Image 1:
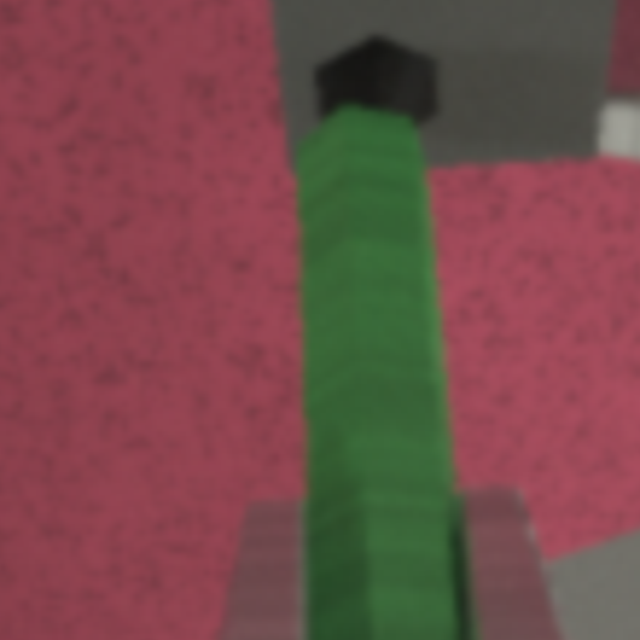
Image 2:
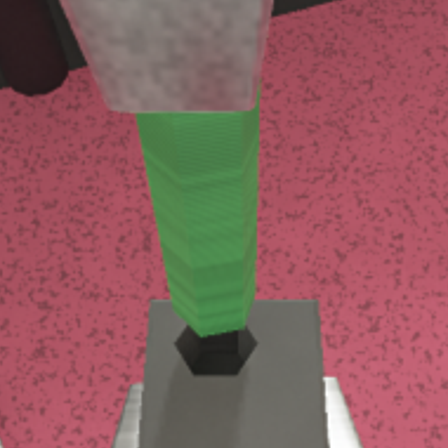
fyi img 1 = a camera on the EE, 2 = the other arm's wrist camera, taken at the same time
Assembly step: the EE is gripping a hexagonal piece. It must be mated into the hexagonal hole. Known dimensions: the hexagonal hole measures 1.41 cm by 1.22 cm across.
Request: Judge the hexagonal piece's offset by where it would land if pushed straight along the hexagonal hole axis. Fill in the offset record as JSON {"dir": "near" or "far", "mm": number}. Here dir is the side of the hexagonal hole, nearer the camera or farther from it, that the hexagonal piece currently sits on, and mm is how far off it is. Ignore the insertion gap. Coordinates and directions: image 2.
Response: {"dir": "far", "mm": 2}

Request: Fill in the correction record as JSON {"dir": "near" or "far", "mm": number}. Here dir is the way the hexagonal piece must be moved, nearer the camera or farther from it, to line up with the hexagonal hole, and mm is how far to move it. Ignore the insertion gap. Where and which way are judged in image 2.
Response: {"dir": "near", "mm": 2}

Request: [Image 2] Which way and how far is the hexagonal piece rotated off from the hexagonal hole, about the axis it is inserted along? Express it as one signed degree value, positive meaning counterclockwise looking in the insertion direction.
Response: +12.8°

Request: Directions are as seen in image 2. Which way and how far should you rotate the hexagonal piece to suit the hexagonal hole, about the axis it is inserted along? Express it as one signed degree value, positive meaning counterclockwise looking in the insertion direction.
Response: -12.8°
